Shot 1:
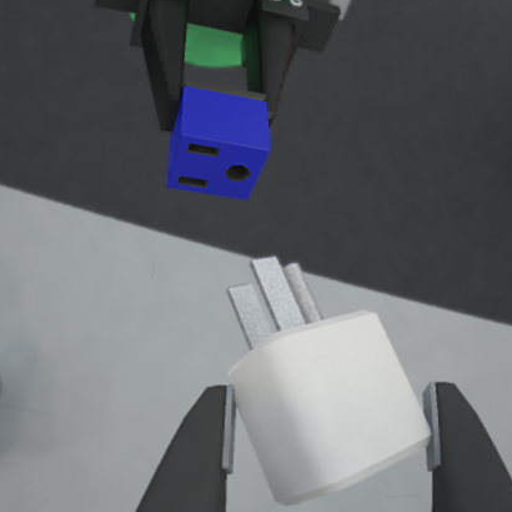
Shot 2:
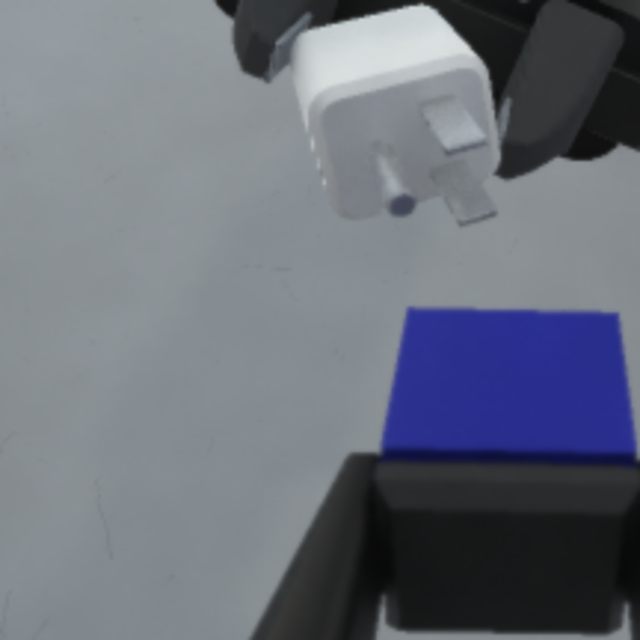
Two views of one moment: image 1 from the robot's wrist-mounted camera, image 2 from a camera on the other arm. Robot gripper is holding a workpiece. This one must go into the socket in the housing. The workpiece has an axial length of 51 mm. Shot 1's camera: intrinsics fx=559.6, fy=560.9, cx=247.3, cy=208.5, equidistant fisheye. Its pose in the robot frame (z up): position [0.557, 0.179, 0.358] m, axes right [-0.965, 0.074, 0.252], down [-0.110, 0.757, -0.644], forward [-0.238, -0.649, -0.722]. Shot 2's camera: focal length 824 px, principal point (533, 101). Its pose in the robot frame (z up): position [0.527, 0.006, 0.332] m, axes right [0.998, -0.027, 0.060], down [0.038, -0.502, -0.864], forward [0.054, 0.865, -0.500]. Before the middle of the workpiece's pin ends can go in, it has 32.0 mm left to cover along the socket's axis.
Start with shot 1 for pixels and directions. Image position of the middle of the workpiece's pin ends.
(268, 269)

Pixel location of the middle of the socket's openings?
(216, 169)

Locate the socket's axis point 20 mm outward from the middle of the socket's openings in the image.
(216, 230)

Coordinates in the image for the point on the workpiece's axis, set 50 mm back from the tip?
(356, 474)

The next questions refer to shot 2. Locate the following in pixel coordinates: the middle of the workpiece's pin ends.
(440, 193)

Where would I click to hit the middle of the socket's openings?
(511, 377)

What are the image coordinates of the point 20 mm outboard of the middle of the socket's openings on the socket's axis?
(514, 267)

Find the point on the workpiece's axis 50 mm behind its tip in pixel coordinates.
(374, 75)

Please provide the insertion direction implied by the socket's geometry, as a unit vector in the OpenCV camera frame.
[0.00, 0.46, -0.89]

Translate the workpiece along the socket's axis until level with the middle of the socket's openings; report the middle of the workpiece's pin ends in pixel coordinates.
(413, 350)

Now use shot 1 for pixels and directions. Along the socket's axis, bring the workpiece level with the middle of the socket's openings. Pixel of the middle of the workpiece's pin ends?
(261, 167)

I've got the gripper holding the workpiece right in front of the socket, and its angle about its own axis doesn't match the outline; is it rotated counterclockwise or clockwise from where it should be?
It's rotated 8° clockwise from where it should be.

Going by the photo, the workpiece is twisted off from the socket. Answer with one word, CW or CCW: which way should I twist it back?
CCW

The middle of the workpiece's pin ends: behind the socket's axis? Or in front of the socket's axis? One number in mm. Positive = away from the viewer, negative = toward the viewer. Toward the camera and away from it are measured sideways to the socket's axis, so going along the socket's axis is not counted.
-0.4

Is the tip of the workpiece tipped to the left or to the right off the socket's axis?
Left

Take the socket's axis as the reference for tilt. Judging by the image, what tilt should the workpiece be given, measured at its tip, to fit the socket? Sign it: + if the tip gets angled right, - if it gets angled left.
19°

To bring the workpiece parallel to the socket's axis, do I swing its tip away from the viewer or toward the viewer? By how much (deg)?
Away, 10°

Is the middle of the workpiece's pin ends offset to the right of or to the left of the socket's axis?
Right

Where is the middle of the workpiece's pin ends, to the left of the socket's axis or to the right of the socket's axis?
Right

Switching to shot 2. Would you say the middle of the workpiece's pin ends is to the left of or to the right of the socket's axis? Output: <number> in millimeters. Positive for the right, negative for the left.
-11.6

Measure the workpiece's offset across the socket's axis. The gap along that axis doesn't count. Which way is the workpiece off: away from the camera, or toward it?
toward

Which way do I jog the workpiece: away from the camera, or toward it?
away
